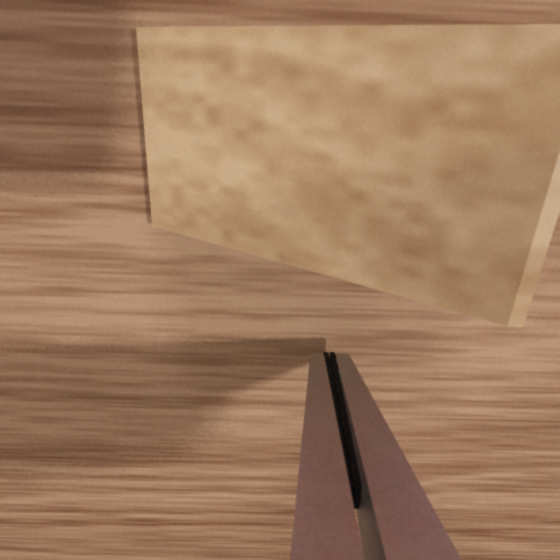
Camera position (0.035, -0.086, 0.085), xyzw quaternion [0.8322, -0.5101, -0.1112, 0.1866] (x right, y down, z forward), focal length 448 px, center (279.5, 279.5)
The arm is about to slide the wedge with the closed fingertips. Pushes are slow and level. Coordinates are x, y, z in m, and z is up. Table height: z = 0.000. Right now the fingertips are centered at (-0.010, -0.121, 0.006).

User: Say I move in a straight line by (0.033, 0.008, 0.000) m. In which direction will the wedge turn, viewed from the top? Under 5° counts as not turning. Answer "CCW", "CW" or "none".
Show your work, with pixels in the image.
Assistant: The push goes from (328, 360) to (377, 208).
In the image, it goes mostly up.
The center of mass is at (353, 153). Projected to the push's height, it's at (347, 147).
The push's line passes right of the center of mass.
Pushing up, right of the center of mass, turns it counterclockwise.
Answer: CCW

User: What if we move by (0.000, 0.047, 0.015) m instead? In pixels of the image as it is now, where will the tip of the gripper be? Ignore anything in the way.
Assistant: (82, 307)

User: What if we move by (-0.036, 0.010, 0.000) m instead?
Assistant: (217, 457)
